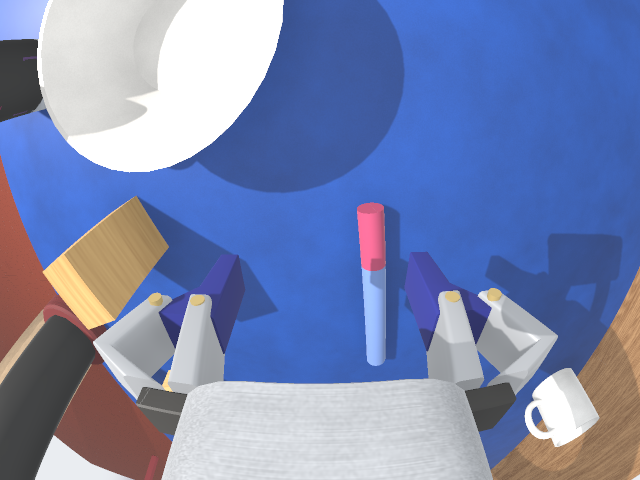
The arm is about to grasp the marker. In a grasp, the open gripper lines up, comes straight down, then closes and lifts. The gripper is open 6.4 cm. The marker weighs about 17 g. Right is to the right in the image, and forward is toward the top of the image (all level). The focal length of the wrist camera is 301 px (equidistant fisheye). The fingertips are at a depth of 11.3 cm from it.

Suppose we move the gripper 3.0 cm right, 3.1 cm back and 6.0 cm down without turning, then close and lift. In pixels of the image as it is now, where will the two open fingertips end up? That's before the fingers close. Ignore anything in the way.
[320, 258] and [423, 256]

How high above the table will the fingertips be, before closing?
1.8 cm

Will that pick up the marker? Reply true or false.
false

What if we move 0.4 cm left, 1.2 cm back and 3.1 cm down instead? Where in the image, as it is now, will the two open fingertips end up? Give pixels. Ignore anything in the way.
[251, 256] and [381, 254]

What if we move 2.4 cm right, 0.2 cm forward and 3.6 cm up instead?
[298, 342] and [501, 328]
